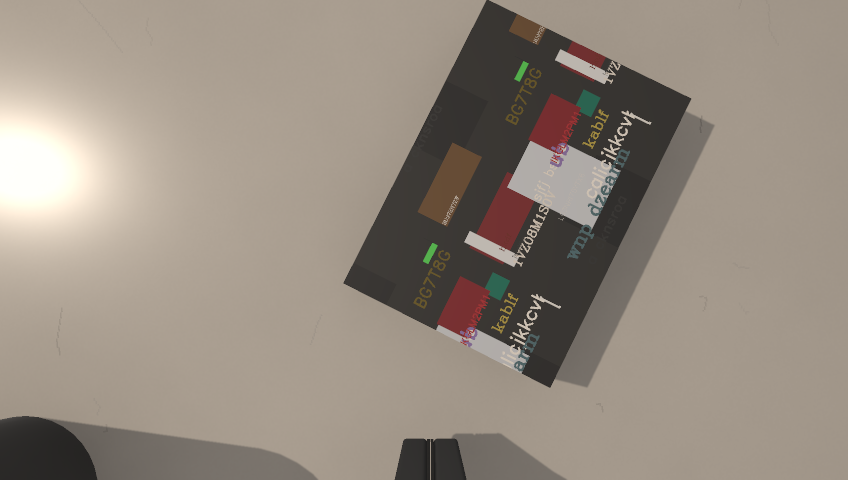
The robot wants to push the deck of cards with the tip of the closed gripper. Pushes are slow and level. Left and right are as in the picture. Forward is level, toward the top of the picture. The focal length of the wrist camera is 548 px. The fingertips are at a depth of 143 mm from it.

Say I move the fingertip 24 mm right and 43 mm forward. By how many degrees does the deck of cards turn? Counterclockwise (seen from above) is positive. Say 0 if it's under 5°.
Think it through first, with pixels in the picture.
The push goes from (430, 470) to (520, 303).
In the picture, it goes mostly up.
The center of mass is at (513, 194).
The push's line passes right of the center of mass.
Pushing up, right of the center of mass, turns it counterclockwise.
Answer: 13

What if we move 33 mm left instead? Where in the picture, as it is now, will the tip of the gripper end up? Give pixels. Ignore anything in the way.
(305, 470)

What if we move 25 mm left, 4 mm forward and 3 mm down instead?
(336, 451)
